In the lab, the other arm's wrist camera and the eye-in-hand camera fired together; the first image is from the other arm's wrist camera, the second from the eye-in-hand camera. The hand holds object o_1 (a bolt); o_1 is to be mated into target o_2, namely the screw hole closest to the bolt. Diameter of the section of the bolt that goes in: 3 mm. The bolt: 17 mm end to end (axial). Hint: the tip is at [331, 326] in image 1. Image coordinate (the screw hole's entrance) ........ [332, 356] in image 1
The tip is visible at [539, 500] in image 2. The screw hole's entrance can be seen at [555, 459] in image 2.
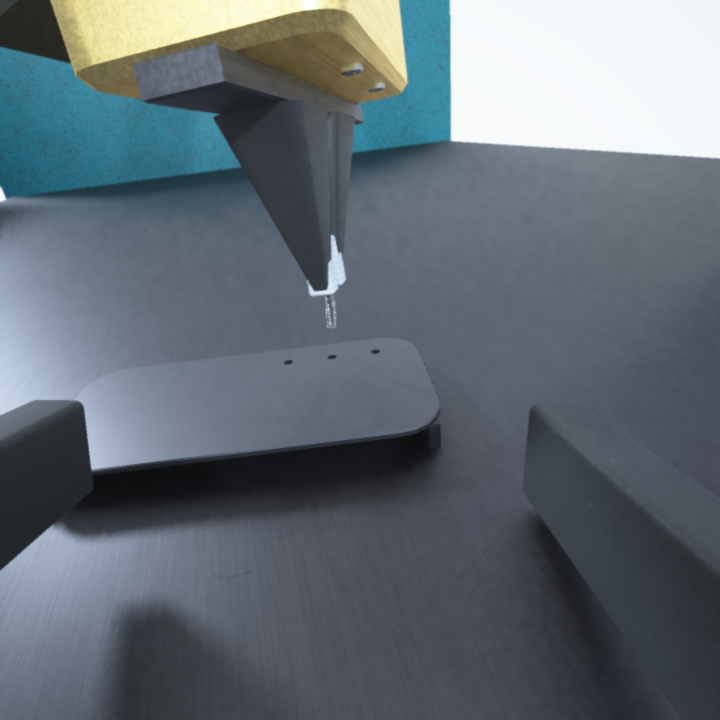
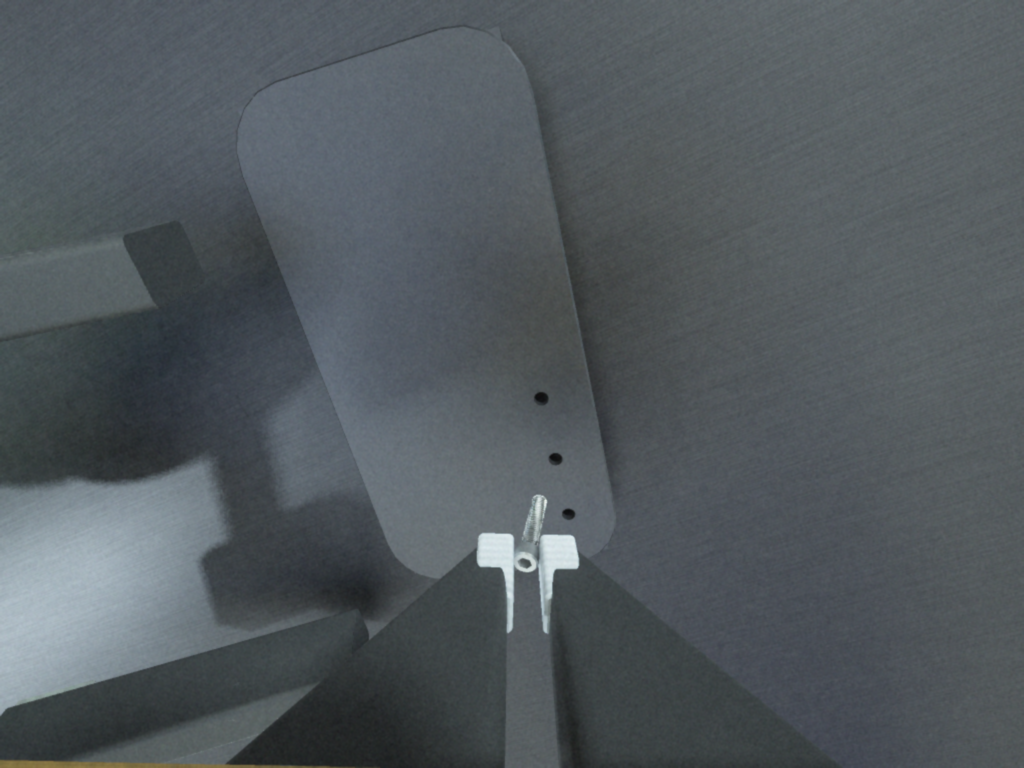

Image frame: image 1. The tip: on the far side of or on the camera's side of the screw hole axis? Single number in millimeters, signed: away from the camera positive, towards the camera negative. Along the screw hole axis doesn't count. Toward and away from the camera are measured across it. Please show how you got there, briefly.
Image 1: tip at [331, 326], screw hole at [332, 356]
Image 2: tip at [539, 500], screw hole at [555, 459]
Let g be the gap along the axis, d the offset away from image 1's camera, and s the offset to the right in image 1
s ≈ 1.3 mm
In image 1 it looks 9.9 mm out along the axis: 0.89 g + 0.45 d = 9.9
In image 2 it looks -3.0 mm across the axis (right is positive): 0.97 d + 0.26 s = -3.0
Solving: g = 12.9 mm, d = -3.4 mm
So: -3.4

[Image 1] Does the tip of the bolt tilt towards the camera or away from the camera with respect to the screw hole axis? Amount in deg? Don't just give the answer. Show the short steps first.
Tip at [331, 326]
10 mm back along its center line: [329, 299]
If it were straight, that would be at [327, 297]
The difference has a component of 1.4 px towards the camera
At about 1.09 px/mm, that's 1.4 / 1.09 = 1.3 mm
Its rear end leans asin(1.3 / 10) = 7° that way, so its tip points away from the camera
So: 7° away

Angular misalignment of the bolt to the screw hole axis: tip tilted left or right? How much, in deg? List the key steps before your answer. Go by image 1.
Tip at [331, 326]
10 mm back along its center line: [329, 299]
If it were straight, that would be at [327, 297]
The difference has a component of 1.9 px right
At about 3.17 px/mm, that's 1.9 / 3.17 = 0.6 mm
Its rear end leans asin(0.6 / 10) = 3° that way, so its tip points left
So: 3° left

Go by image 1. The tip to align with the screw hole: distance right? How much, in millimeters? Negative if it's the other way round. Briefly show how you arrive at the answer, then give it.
Tip at [331, 326], screw hole at [332, 356]
Gap along the axis ≈ 13.0 mm
Pushed straight in, it lands at [336, 361]
Its miss has a component of 3.9 px right
Scale that way ≈ 2.92 px/mm
Offset = 3.9 / 2.92 = 1.3 mm
So: -1.3
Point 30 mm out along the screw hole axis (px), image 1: [320, 273]
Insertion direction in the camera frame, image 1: [0.10, 0.88, 0.47]
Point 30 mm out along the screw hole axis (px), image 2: [553, 549]
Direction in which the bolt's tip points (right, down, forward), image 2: [0.20, -0.44, 0.88]
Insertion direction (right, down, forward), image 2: [0.09, -0.36, 0.93]
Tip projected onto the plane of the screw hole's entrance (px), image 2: [542, 467]
